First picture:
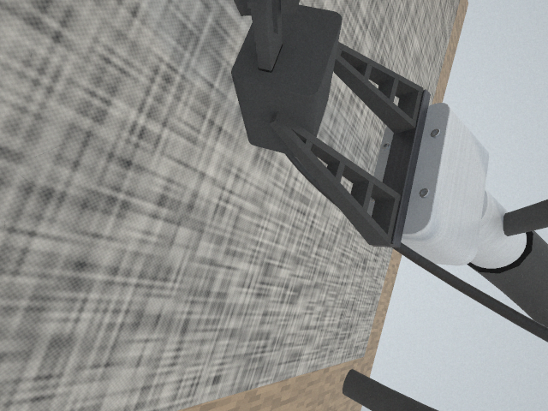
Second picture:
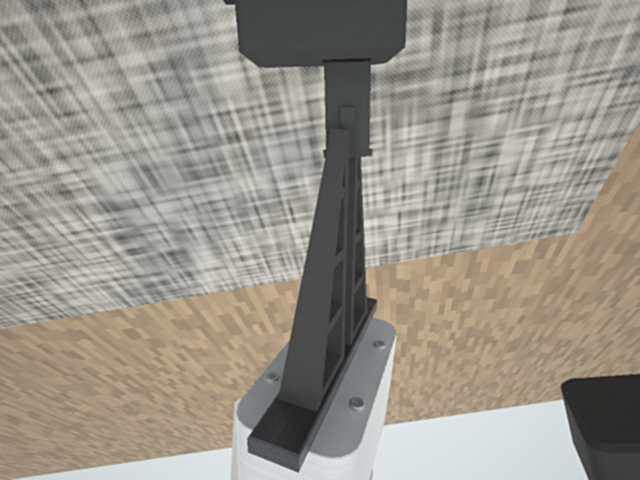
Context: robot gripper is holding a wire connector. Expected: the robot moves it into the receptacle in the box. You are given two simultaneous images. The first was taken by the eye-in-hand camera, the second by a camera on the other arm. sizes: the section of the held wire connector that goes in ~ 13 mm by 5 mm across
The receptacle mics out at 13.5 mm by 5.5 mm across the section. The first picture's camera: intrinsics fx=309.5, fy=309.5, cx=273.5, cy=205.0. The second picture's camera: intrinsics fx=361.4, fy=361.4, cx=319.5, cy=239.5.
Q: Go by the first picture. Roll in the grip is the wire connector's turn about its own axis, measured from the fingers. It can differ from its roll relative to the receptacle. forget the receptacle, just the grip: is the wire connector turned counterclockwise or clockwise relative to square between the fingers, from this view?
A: clockwise
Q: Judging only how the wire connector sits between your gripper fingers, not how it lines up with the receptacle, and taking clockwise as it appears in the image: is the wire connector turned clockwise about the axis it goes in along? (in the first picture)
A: Yes
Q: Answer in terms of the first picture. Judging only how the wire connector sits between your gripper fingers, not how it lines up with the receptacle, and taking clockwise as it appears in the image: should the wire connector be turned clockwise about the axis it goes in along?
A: No
